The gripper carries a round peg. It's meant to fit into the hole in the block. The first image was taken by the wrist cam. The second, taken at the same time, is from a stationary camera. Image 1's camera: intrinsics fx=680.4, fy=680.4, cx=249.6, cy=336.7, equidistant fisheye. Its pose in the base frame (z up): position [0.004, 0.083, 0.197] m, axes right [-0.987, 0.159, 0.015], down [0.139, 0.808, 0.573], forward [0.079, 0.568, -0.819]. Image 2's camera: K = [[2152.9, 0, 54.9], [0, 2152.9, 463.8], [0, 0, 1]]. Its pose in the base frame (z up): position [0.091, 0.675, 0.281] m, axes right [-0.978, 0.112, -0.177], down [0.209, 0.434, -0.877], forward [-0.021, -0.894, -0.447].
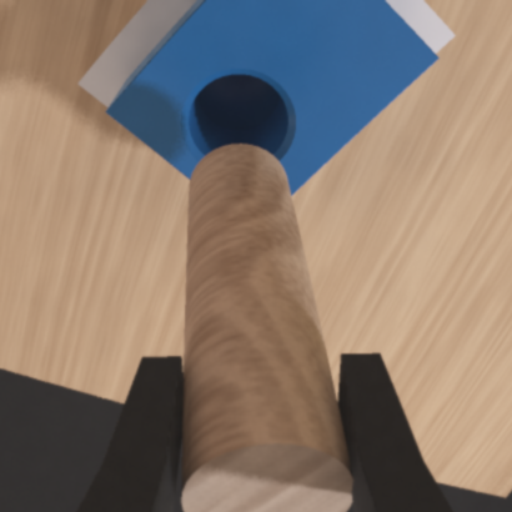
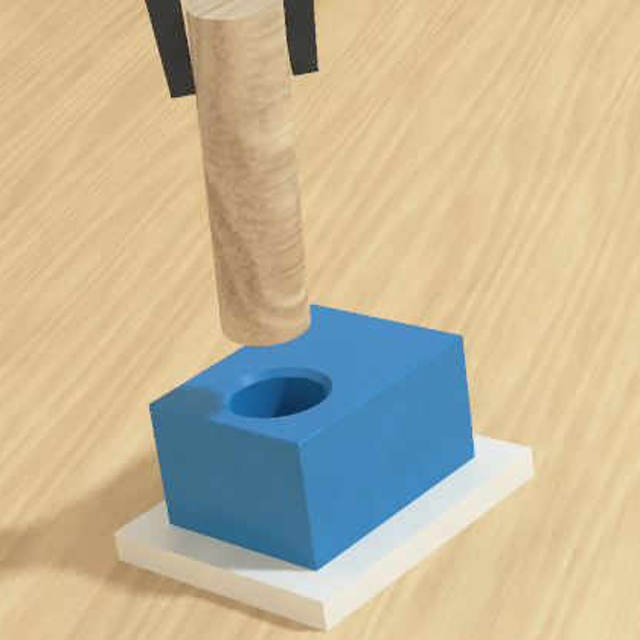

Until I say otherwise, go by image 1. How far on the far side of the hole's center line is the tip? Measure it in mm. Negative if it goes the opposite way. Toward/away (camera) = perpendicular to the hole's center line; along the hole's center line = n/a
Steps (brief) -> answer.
Image 1: tip at (238, 189), hole at (238, 124)
Image 2: tip at (265, 323), hole at (276, 392)
Let g be the gap along the axis, d the offset away from image 1's camera, and s the offset to the right in image 1
s ≈ 0.0 mm
In image 1 it looks 15.9 mm out along the axis: 0.29 g + 0.96 d = 15.9
In image 2 it looks 18.7 mm out along the axis: 0.9 g - 0.43 d - 0.01 s = 18.7
Solving: g = 25.1 mm, d = 9.0 mm
Answer: +9.0

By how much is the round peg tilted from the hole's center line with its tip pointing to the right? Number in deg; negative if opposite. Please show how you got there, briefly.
Tip at (238, 189)
50 mm back along its center line: (251, 315)
If it were straight, that would be at (239, 296)
The difference has a component of 12.0 px to the right
At about 5.54 px/mm, that's 12.0 / 5.54 = 2.2 mm
Its rear end leans asin(2.2 / 50) = 3° that way, so its tip points to the left
Answer: -3

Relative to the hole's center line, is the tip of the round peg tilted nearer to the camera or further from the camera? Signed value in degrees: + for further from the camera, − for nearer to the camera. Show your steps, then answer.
If it were straight, the round peg would be seen about 22° from end-on
It's seen about 28° from end-on
Its rear end leans 28 - 22 = 6° further from the camera, so its tip points nearer to the camera
Answer: -6
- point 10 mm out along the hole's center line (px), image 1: (238, 135)
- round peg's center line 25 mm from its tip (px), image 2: (257, 241)
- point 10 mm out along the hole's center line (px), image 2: (271, 360)
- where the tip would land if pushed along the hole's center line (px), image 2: (278, 406)
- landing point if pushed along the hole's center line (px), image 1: (238, 154)
